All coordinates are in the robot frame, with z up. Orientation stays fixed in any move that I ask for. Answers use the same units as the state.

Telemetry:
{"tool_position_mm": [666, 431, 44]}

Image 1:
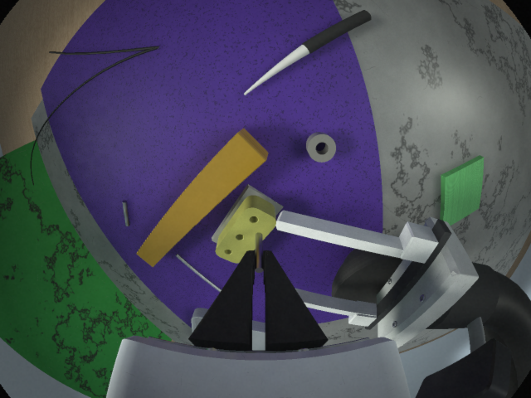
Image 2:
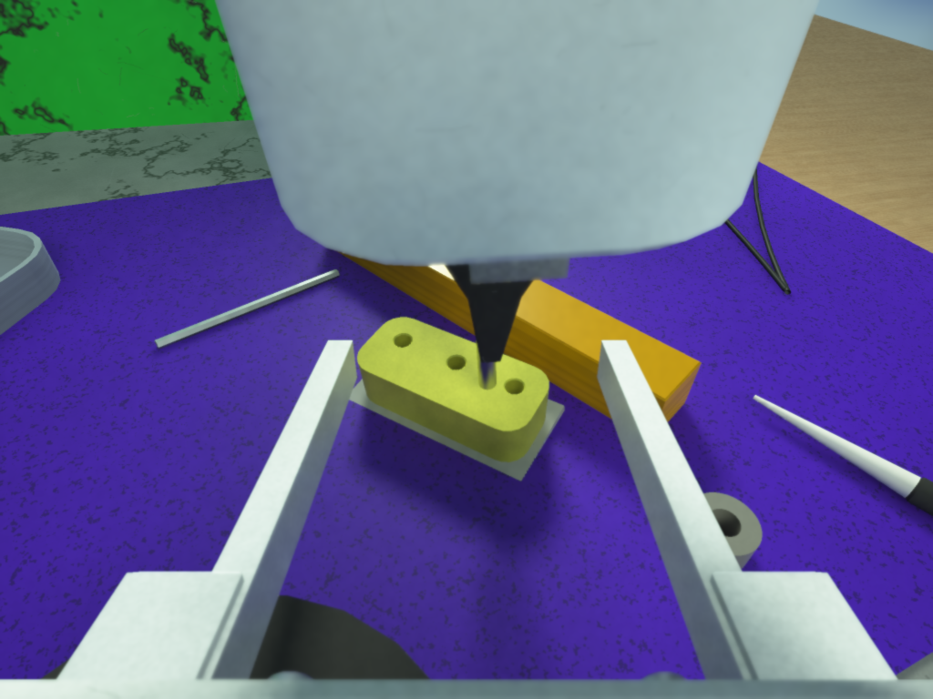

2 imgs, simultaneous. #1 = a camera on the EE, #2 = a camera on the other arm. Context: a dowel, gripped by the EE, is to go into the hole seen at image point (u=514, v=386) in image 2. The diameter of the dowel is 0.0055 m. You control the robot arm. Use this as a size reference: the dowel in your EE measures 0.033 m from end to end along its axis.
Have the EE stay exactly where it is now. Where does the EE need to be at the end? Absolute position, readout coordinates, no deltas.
[666, 431, 44]
